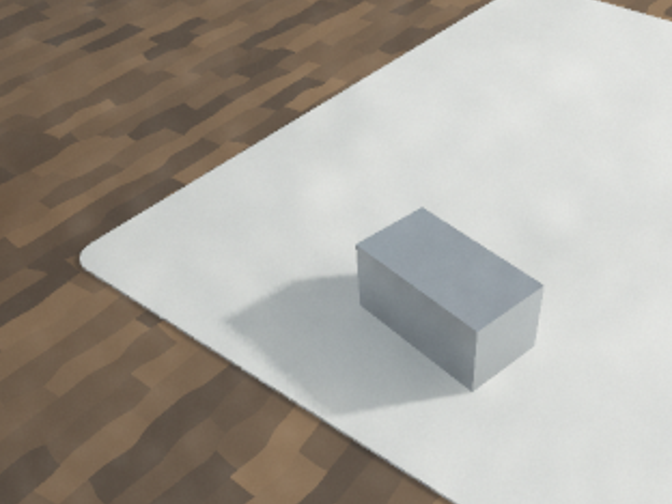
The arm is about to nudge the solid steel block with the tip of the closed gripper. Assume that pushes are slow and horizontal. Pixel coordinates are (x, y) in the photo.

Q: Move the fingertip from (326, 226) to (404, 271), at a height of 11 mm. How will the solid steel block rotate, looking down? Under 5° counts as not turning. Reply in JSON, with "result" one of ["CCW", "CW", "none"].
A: {"result": "none"}
